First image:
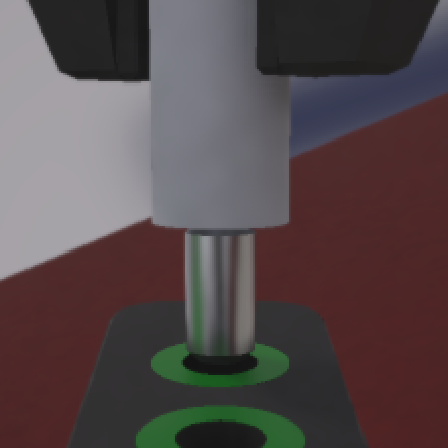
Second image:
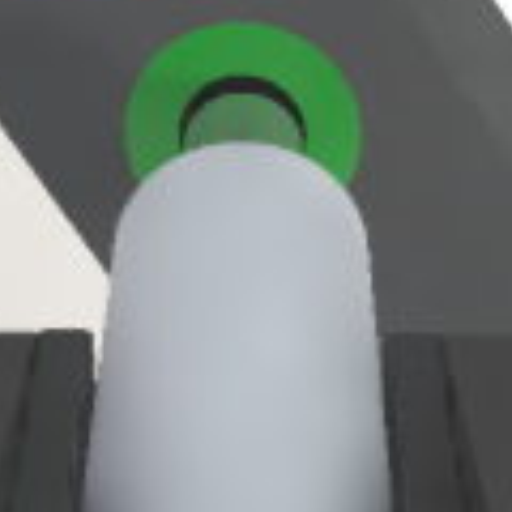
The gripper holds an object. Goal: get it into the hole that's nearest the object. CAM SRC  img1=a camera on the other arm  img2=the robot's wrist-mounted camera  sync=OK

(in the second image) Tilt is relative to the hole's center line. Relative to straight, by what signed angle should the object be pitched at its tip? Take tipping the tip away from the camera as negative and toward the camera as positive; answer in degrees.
-4.1°

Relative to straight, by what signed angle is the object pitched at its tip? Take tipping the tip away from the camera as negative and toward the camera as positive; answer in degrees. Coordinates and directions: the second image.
+4.1°

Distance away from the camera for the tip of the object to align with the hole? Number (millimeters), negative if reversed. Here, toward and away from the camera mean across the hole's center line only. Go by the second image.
0

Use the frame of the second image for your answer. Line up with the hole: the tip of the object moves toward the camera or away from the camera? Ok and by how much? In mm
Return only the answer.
0 mm

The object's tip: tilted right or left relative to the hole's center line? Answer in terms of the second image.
Left

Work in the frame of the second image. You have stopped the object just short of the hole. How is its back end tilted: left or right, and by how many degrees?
Right, 3.9°

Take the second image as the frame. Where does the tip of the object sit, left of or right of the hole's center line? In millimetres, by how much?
0 mm
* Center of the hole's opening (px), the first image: (220, 362)
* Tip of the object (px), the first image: (220, 358)
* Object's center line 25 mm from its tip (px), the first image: (219, 37)
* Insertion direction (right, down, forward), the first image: [0.00, 0.96, 0.28]
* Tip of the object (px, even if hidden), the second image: (242, 138)
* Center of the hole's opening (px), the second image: (242, 134)
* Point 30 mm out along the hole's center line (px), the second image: (185, 470)
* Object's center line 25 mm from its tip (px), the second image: (238, 453)
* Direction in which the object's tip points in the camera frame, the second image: [-0.01, -0.31, 0.95]
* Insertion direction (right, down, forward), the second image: [0.05, -0.23, 0.97]
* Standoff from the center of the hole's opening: 0 mm
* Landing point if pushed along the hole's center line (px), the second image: (242, 136)
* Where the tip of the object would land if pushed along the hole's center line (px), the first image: (220, 362)
